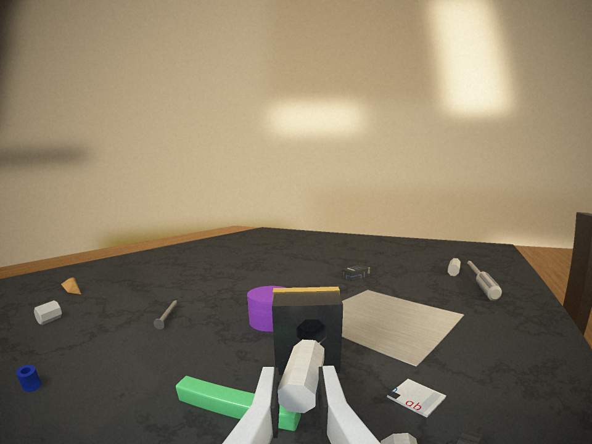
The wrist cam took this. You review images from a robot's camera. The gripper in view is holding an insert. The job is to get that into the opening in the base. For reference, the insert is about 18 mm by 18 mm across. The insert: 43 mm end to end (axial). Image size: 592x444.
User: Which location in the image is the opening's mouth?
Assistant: x=311, y=332

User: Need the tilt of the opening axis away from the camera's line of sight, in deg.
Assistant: 29°

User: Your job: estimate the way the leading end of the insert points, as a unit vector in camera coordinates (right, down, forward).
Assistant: [0.17, -0.11, 0.98]

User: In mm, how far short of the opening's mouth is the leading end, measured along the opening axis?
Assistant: 26 mm

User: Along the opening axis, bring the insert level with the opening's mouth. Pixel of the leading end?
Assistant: x=307, y=332

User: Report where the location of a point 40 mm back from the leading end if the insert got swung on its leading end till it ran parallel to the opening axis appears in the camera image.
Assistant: x=312, y=396

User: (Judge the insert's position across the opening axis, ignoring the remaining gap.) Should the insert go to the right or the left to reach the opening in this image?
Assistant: The right

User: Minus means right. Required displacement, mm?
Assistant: -3 mm

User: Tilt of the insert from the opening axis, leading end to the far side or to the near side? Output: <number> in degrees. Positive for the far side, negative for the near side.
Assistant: 1

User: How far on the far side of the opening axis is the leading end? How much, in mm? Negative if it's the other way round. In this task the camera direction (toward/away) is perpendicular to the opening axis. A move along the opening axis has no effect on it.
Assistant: -1

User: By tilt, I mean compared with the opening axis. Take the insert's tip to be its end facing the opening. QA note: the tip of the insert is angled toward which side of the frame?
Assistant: Right

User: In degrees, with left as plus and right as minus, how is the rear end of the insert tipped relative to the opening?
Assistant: +11°
